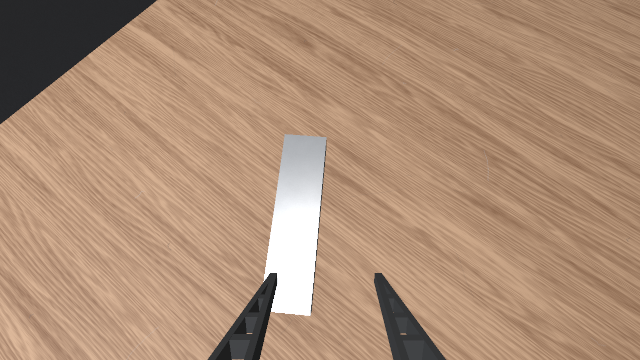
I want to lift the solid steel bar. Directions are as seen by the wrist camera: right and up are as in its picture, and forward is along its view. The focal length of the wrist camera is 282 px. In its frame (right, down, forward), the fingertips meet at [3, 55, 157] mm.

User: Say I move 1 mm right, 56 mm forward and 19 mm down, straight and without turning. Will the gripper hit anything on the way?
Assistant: Yes.

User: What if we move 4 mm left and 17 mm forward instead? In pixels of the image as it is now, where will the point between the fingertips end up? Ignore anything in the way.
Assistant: [319, 268]

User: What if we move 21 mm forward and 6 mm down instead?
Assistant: [324, 275]

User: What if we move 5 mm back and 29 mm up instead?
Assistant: [325, 227]
